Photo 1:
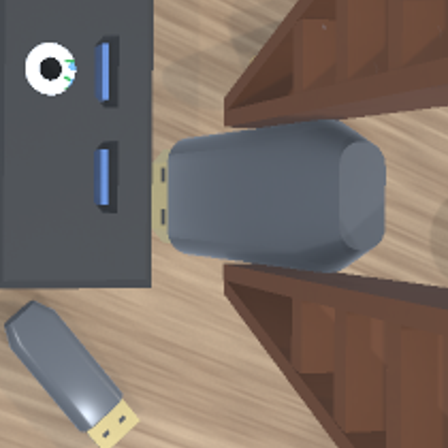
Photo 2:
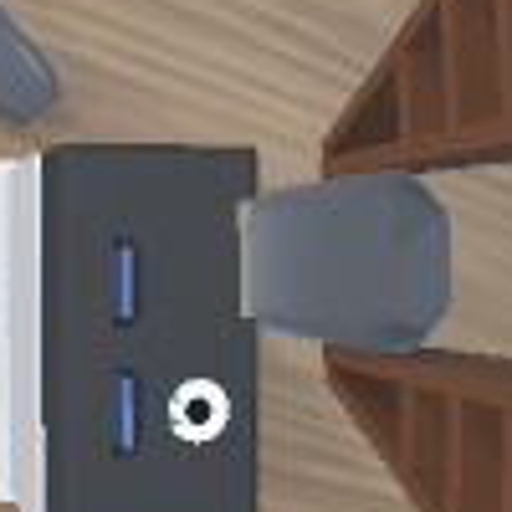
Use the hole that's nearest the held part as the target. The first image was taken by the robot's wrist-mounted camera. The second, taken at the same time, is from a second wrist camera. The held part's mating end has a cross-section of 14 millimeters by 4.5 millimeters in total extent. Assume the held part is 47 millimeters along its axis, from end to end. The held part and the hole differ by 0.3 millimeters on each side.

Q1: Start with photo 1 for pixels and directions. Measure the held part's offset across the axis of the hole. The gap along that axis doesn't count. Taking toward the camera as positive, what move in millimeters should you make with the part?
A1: -6 mm
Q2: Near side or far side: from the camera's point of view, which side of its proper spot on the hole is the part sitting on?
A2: Near side
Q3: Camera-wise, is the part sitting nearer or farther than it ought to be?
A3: nearer
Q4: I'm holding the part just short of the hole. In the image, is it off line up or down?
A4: down
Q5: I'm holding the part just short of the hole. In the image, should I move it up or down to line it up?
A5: up
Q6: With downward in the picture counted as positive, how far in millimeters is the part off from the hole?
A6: +4 mm
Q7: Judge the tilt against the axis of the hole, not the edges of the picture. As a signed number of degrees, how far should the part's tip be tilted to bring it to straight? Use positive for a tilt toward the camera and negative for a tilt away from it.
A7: -2.0°
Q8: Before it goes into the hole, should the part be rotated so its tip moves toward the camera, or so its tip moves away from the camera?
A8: It should be rotated so its tip moves away from the camera.
